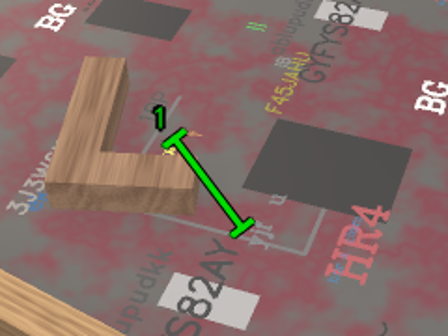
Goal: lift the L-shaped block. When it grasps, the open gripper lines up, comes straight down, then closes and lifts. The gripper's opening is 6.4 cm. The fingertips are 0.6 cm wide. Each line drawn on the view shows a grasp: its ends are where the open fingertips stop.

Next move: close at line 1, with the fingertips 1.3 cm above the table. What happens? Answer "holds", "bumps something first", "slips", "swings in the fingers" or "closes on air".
slips
